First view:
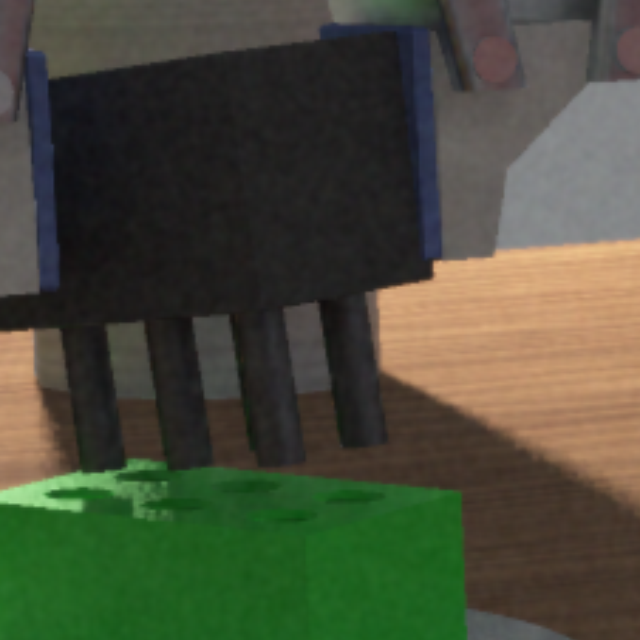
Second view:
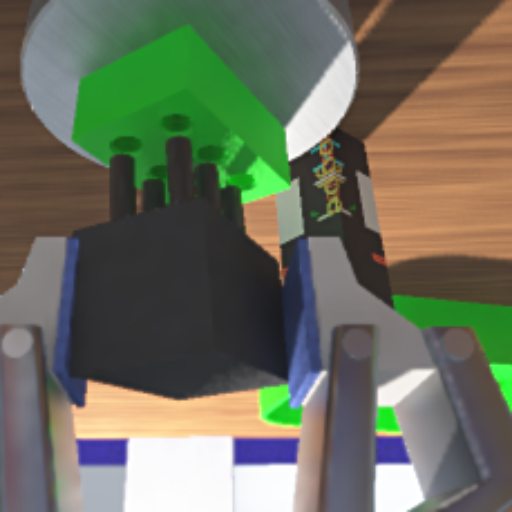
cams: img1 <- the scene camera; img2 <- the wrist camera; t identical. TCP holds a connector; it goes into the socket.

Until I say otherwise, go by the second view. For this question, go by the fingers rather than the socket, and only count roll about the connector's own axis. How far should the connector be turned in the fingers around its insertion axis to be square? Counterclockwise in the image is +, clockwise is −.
-26°
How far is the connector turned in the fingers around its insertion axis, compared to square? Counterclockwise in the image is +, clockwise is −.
26°
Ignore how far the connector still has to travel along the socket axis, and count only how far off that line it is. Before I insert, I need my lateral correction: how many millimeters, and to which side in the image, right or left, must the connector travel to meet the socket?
1.5 mm, right
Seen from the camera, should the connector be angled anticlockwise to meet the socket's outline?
Yes
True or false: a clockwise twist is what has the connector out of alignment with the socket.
True
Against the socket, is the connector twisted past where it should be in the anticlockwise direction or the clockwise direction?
clockwise
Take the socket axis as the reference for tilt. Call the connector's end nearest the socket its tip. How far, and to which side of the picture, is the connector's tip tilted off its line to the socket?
4° to the left
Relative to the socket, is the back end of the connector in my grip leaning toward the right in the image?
Yes
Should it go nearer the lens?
No
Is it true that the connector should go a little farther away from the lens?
Yes
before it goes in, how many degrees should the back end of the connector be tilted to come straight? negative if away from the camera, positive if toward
+6°
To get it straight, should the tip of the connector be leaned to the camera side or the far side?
Lean it 6° to the far side.
